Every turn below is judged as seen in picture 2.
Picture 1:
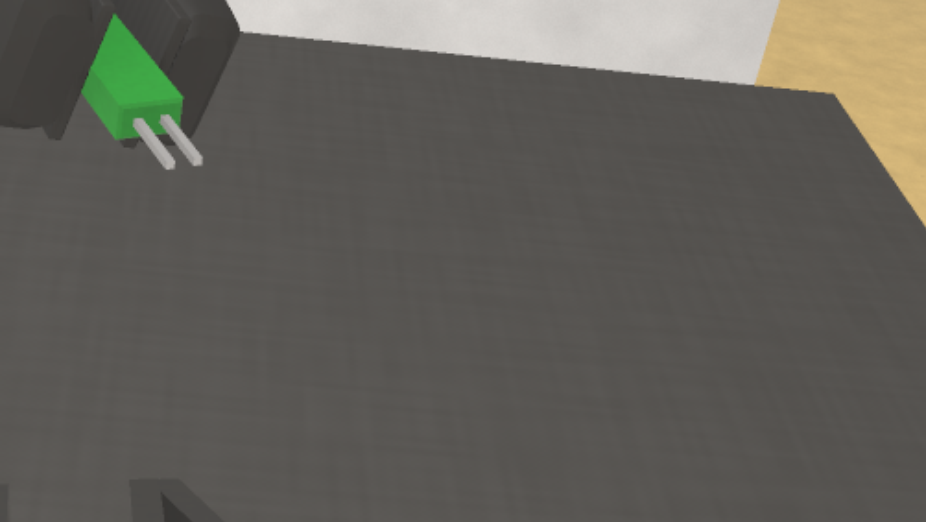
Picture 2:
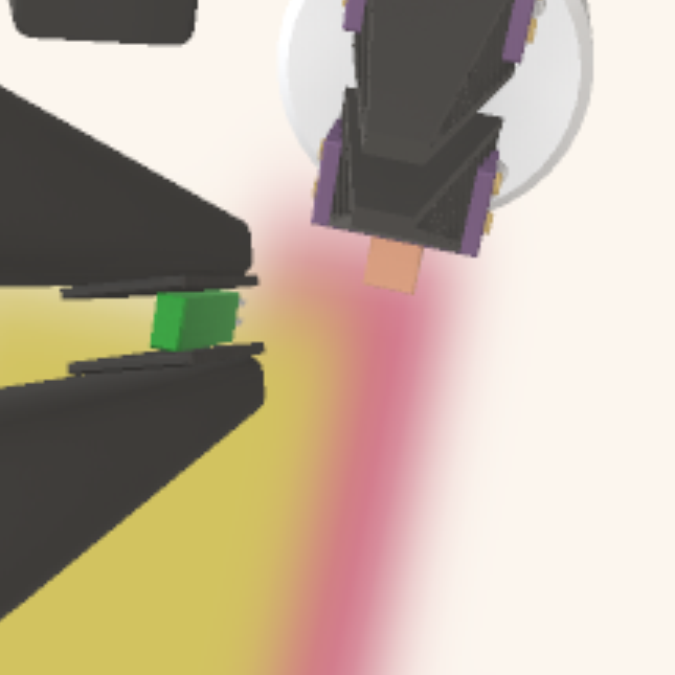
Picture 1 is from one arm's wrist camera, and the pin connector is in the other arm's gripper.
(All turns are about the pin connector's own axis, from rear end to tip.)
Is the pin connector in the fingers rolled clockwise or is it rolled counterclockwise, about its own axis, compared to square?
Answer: clockwise
